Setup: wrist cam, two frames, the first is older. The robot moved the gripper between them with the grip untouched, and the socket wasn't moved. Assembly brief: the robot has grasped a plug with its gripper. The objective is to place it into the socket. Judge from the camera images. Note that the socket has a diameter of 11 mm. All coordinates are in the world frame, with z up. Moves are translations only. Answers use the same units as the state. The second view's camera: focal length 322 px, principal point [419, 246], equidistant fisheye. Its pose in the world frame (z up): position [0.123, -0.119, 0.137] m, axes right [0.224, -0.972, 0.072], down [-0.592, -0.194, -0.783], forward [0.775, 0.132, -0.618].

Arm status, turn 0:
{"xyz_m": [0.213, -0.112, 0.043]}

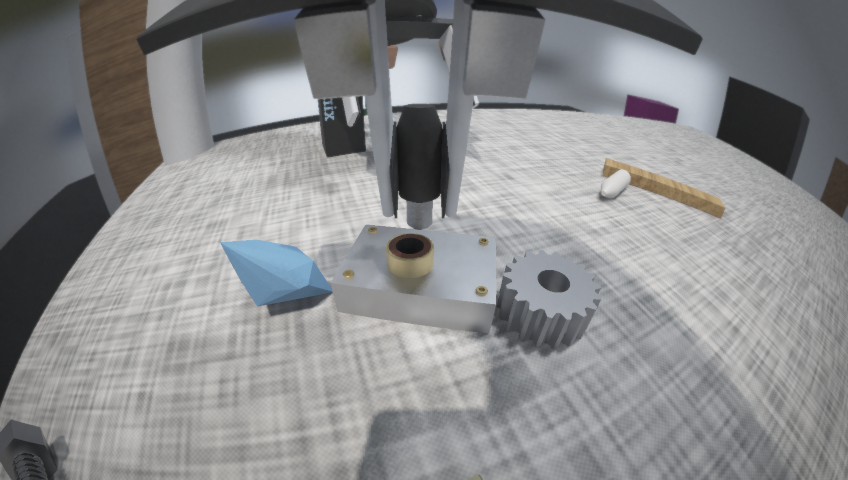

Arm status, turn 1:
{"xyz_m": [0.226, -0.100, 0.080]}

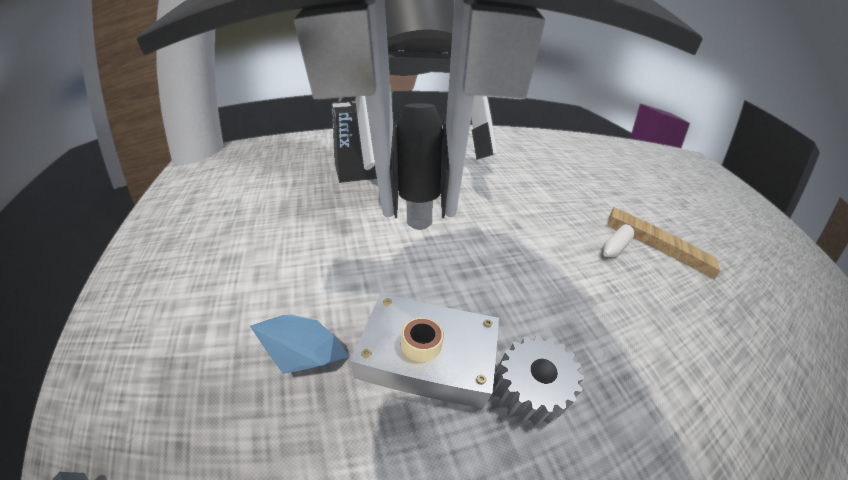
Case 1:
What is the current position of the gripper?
[0.226, -0.100, 0.080]

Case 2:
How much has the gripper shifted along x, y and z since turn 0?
[0.013, 0.012, 0.037]
